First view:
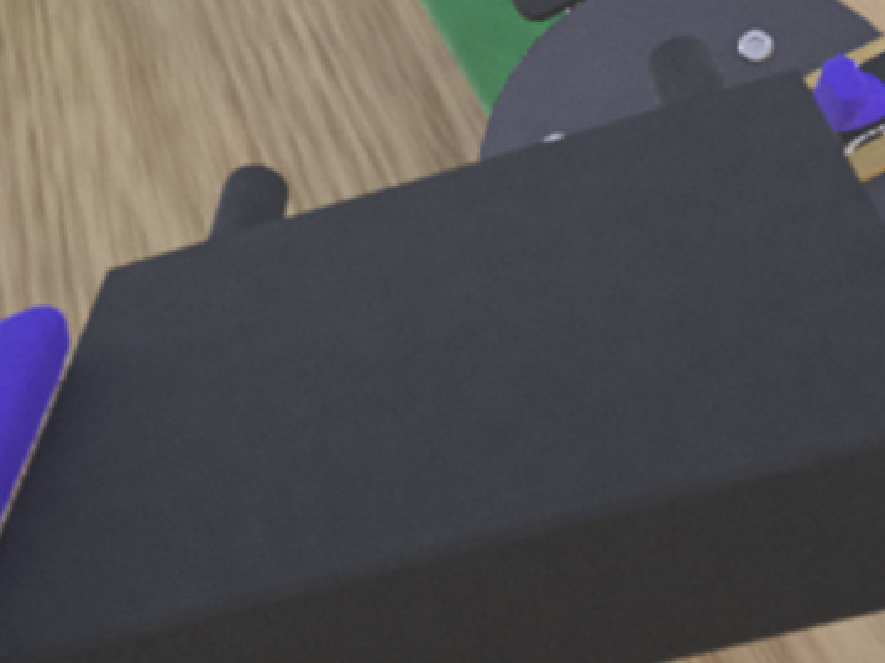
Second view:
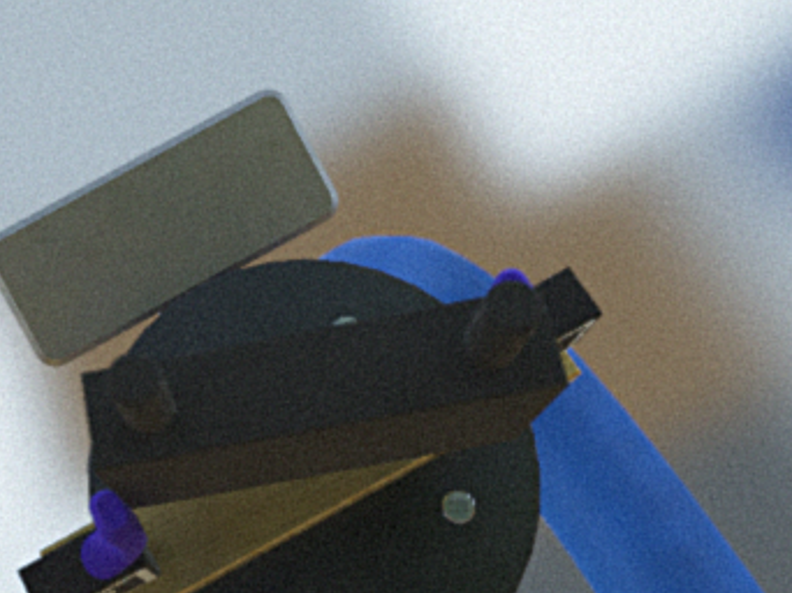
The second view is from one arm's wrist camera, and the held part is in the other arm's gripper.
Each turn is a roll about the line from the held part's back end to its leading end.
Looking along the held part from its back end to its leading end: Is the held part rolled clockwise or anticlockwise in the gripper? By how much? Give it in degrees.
Anticlockwise, 18.4 degrees
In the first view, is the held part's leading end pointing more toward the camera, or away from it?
Away
